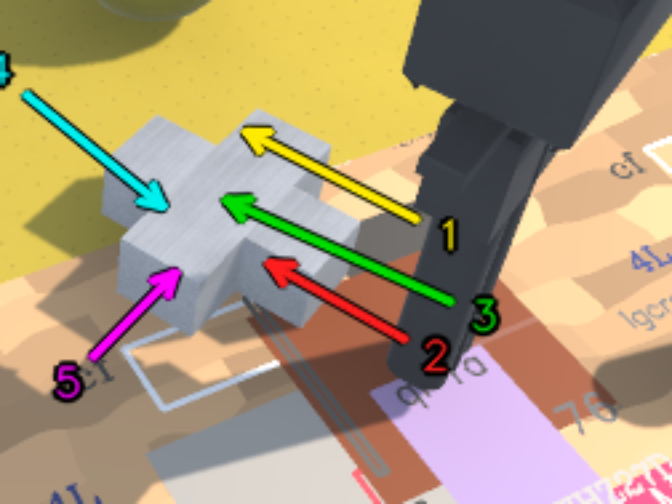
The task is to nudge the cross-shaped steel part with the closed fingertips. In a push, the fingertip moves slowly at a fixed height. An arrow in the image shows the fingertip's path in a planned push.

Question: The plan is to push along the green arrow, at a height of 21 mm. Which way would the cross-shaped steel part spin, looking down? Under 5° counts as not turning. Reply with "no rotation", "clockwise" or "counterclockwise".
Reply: no rotation
